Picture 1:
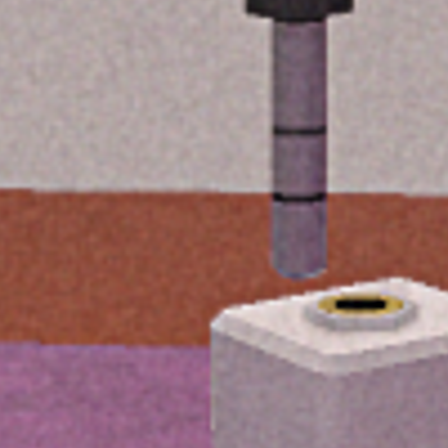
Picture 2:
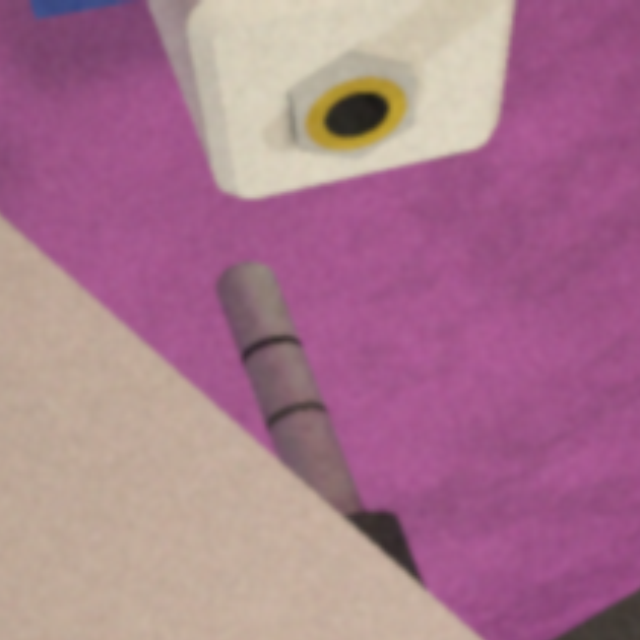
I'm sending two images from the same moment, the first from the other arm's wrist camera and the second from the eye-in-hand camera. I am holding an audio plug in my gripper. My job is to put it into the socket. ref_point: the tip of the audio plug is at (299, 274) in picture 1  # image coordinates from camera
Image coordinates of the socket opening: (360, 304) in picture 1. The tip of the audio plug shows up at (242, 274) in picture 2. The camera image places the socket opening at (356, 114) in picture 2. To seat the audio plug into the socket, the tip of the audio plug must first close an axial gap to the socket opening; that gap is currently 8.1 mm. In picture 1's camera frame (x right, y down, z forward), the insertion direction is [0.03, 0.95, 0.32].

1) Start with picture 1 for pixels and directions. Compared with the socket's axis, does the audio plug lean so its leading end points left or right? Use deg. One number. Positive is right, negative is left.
0
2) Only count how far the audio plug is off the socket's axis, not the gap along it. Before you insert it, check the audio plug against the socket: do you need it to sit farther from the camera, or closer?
Farther
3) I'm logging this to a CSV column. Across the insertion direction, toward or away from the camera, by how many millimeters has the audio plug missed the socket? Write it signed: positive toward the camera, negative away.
16.4
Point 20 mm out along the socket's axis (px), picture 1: (361, 143)
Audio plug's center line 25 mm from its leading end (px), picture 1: (298, 56)
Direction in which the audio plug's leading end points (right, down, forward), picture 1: [0.03, 0.95, 0.32]
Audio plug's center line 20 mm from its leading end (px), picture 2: (308, 448)
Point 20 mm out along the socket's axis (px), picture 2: (427, 291)
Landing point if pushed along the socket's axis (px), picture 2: (216, 205)
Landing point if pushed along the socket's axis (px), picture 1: (300, 342)
